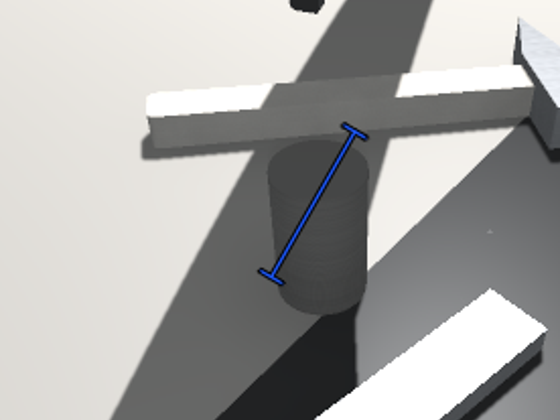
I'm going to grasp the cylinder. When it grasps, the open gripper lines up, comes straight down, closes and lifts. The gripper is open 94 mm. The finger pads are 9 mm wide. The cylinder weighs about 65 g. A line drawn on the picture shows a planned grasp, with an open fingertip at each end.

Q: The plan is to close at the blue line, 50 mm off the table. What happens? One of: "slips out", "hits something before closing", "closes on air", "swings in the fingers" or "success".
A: success
